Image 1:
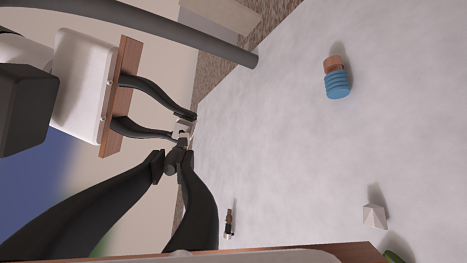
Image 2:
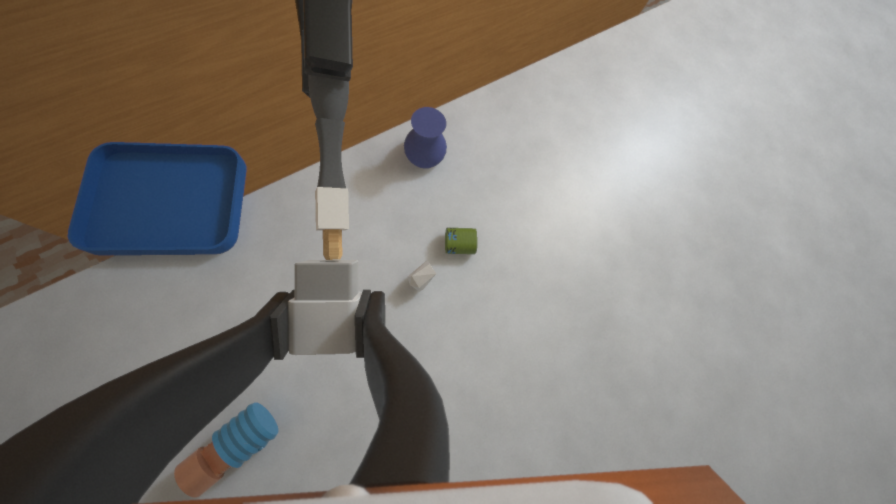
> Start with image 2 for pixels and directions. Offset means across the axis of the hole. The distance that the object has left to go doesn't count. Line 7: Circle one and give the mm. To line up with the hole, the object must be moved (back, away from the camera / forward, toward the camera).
Forward, toward the camera, 4 mm
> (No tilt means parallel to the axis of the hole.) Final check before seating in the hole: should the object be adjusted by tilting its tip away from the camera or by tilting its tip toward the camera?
It should be adjusted by tilting its tip 3.2° away from the camera.
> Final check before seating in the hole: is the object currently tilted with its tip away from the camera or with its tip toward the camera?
It is tilted with its tip 3.2° toward the camera.
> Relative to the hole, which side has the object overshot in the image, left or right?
Right
